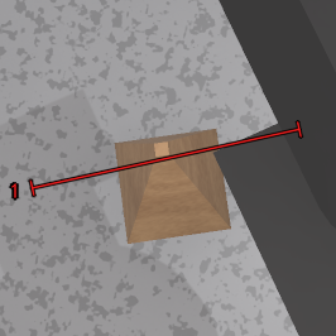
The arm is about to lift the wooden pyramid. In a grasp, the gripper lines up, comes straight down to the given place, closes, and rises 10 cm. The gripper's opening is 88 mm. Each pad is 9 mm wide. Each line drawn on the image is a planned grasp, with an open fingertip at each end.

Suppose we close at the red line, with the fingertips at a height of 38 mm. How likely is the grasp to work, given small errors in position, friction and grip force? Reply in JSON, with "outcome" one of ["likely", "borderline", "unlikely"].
{"outcome": "likely"}
